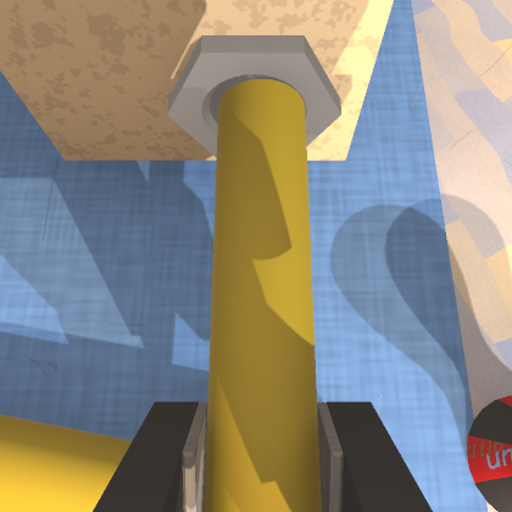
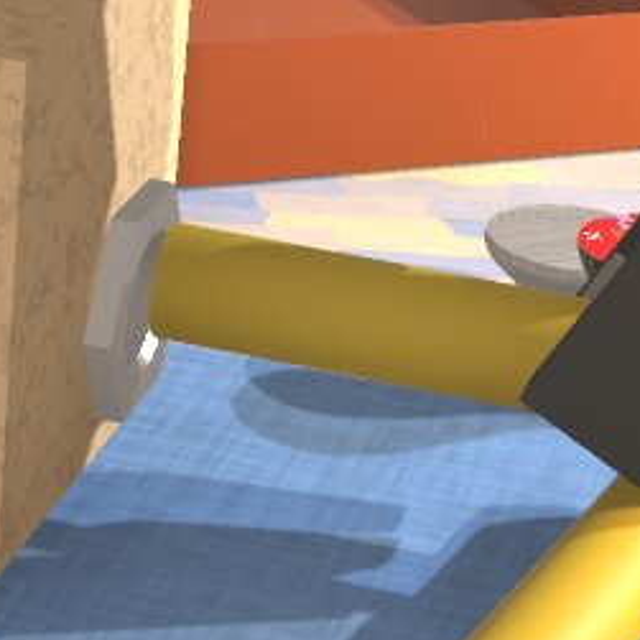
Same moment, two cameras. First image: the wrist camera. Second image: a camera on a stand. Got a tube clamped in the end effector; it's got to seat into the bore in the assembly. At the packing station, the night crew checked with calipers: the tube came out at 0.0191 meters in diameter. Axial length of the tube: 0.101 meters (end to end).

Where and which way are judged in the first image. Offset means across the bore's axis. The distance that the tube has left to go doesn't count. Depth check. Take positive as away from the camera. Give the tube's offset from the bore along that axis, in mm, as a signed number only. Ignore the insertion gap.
-3.8

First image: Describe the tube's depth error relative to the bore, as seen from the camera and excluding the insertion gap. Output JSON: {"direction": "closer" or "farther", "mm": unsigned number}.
{"direction": "closer", "mm": 3.8}

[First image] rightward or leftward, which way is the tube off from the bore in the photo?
rightward
